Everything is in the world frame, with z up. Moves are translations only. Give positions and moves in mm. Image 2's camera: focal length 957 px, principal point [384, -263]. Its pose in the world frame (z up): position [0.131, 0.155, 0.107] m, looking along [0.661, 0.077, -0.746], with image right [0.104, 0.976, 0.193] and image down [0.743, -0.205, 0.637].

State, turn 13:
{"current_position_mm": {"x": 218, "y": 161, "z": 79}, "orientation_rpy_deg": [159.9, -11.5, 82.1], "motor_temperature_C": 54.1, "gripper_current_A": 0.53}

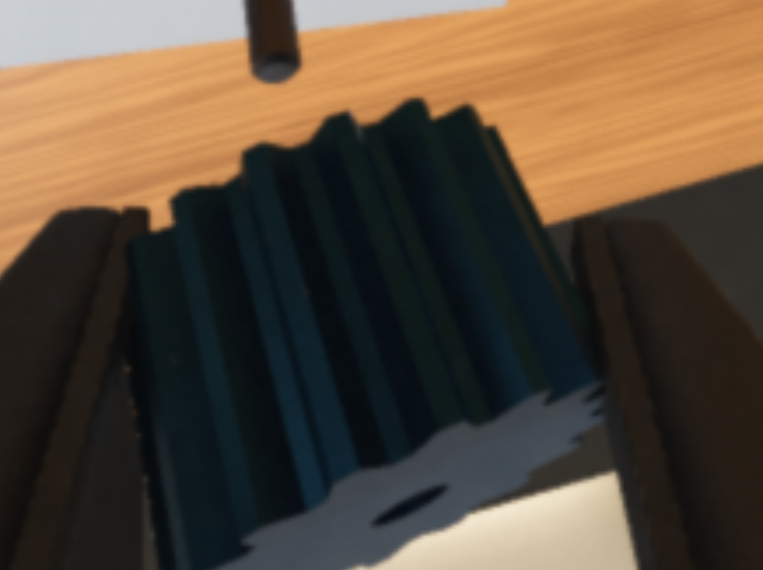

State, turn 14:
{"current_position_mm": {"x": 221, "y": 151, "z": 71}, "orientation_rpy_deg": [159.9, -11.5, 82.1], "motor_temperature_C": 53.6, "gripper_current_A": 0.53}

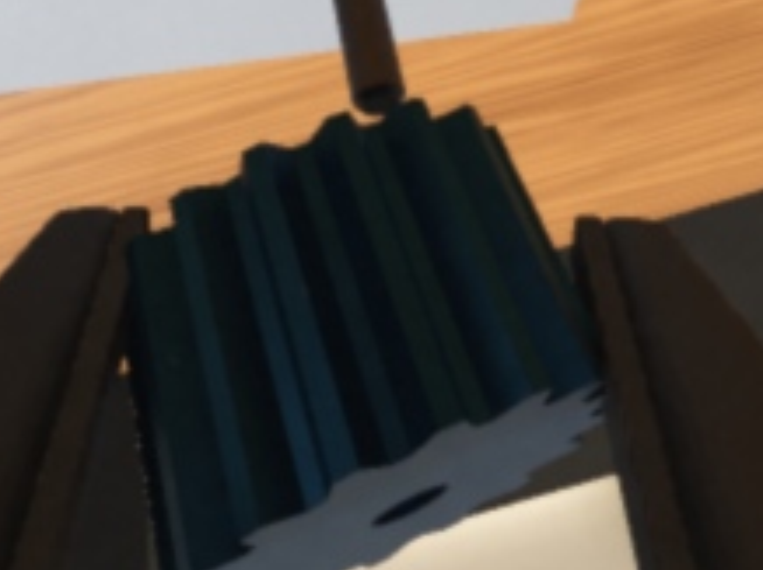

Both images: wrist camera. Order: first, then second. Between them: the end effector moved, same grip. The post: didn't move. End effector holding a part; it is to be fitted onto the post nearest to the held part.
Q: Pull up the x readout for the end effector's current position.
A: 221
